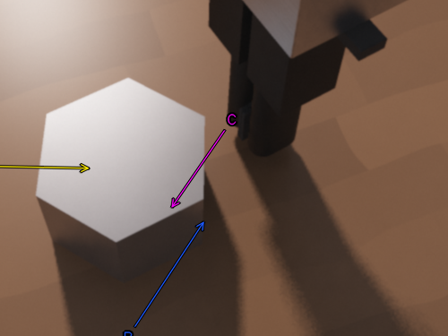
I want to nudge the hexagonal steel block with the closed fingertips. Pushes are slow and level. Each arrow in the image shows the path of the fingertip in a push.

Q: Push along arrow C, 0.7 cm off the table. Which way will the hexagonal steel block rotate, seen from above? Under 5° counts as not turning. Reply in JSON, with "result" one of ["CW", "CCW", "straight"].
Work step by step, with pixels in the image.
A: The push goes from (224, 130) to (172, 206).
In the image, it goes mostly down.
The center of mass is at (126, 180). Projected to the push's height, it's at (128, 196).
The push's line passes right of the center of mass.
Pushing down, right of the center of mass, turns it clockwise.
Answer: {"result": "CW"}
